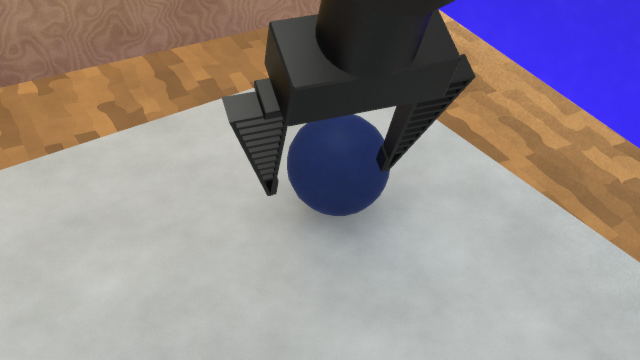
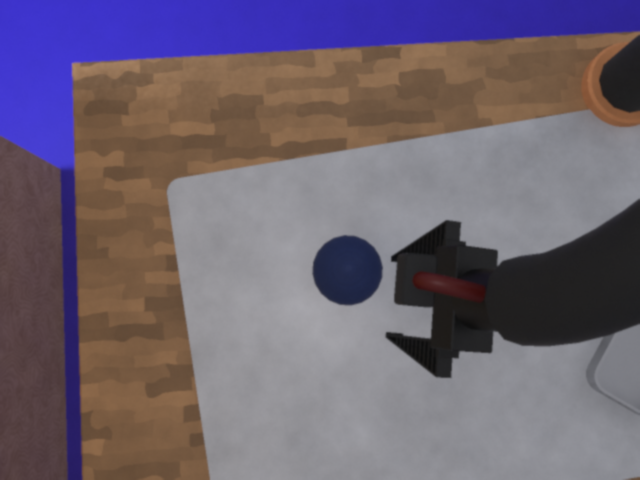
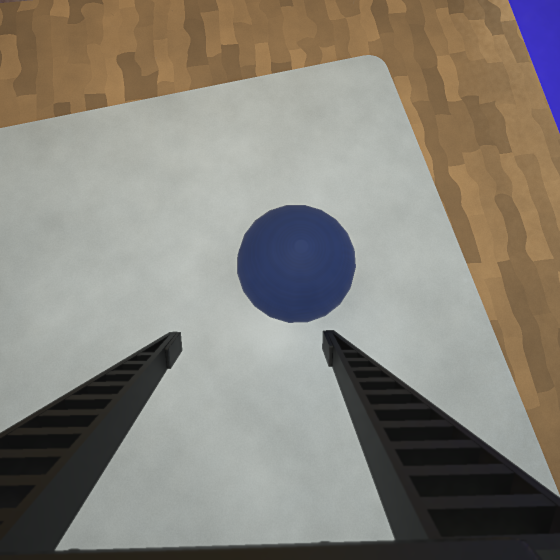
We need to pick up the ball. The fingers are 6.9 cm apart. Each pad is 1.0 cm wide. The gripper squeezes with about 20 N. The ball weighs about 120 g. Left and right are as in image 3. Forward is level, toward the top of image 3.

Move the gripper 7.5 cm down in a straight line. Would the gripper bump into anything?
Yes
